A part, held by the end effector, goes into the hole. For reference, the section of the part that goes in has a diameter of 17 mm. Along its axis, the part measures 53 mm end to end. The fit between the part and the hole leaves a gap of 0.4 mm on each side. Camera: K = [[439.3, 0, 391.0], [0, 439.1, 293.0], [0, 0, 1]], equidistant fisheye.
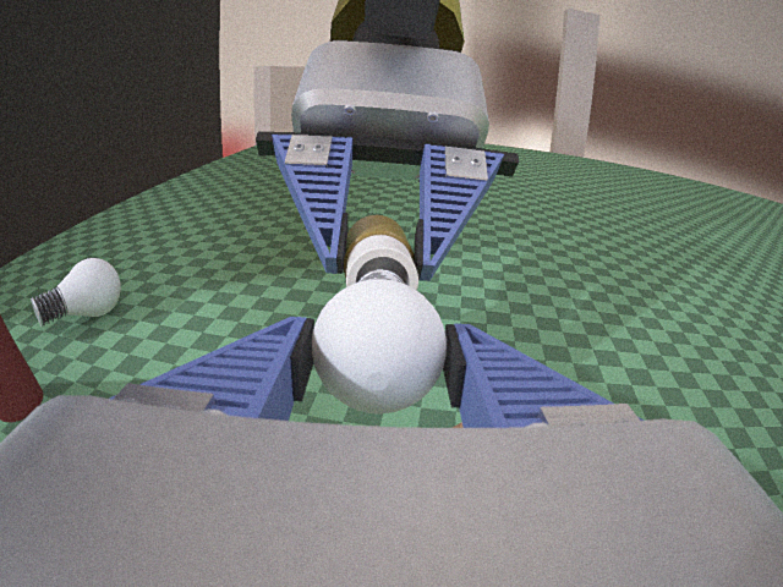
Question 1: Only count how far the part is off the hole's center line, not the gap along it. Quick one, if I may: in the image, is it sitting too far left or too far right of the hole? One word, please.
left
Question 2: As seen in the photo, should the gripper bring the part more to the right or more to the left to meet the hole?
It should bring it more to the right.
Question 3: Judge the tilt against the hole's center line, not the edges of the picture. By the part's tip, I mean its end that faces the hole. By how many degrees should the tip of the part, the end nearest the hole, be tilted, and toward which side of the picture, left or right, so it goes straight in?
4° to the left
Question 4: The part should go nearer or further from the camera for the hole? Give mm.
Nearer, 1.7 mm.
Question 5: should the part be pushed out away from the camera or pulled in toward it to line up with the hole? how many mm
pulled in toward the camera, 1.7 mm
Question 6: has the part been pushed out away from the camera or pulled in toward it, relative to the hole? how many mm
pushed out away from the camera, 1.7 mm
